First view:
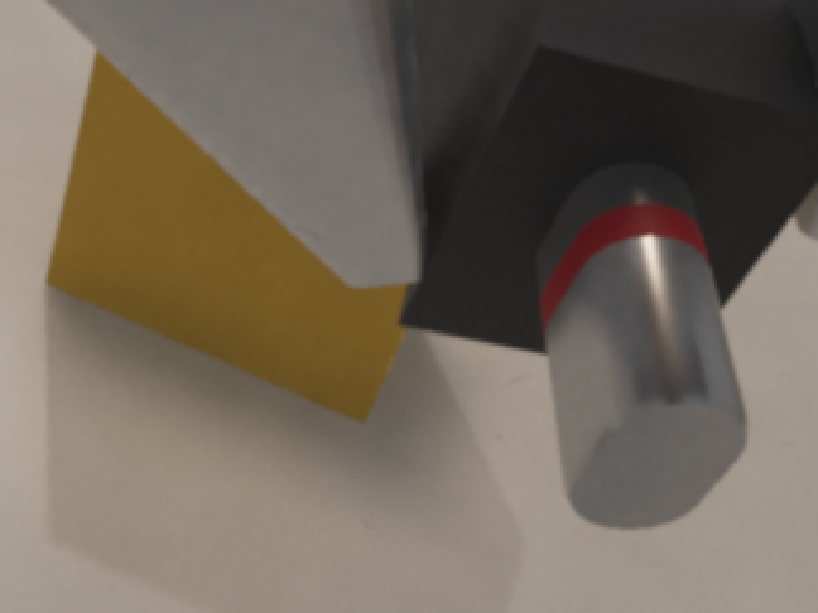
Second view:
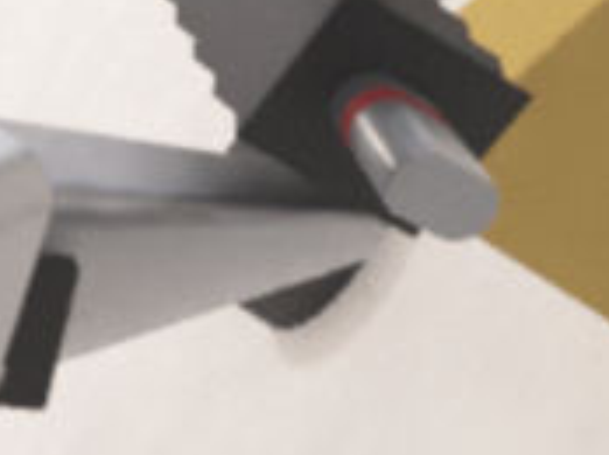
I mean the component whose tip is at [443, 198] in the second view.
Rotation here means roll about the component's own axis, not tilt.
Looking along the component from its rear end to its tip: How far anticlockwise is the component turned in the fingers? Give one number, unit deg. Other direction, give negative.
22
